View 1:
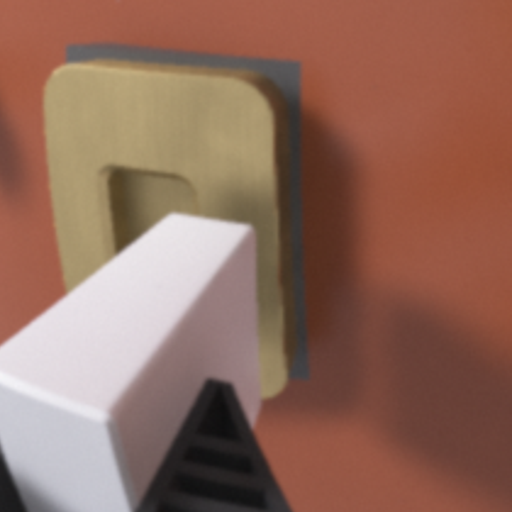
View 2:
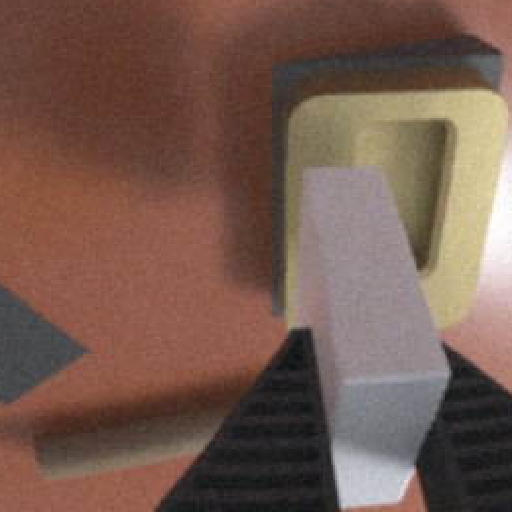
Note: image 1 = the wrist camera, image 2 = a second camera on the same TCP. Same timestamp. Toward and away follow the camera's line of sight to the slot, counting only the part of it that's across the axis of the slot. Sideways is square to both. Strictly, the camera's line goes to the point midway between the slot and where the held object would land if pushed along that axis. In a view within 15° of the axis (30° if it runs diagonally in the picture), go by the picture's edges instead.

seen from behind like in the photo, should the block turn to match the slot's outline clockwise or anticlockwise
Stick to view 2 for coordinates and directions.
anticlockwise
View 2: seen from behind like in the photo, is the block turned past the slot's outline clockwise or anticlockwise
clockwise
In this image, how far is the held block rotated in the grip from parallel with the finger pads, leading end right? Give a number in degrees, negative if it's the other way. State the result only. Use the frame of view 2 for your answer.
1
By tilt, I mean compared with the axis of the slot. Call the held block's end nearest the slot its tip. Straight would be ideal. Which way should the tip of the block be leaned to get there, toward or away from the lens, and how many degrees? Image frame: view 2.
Away from the lens, 2°
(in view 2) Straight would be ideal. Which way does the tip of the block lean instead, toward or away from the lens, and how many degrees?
Toward the lens, 2°
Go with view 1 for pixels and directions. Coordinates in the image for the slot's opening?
[153, 275]
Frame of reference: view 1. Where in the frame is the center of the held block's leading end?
[216, 317]
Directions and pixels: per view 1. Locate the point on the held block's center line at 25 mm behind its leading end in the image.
[169, 388]
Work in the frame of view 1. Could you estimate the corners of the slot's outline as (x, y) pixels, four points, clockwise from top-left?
[102, 171], [188, 184], [208, 365], [127, 348]
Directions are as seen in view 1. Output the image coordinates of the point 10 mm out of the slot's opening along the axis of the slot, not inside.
[134, 295]
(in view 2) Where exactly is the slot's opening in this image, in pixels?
[401, 208]
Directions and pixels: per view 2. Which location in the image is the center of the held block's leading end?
[334, 241]
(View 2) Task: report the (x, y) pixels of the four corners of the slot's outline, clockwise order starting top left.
[366, 129], [451, 124], [428, 275], [353, 281]
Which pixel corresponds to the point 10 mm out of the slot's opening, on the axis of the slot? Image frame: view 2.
[410, 232]
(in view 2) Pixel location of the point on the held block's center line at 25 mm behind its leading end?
[350, 321]
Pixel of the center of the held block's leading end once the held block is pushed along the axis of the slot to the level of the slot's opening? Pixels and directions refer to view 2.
[328, 212]
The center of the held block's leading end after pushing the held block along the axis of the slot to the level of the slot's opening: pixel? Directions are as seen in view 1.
[232, 289]
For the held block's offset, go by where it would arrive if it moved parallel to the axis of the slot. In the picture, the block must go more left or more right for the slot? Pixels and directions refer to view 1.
More left
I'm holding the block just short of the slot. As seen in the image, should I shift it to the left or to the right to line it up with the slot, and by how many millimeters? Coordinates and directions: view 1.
To the left, 15 mm
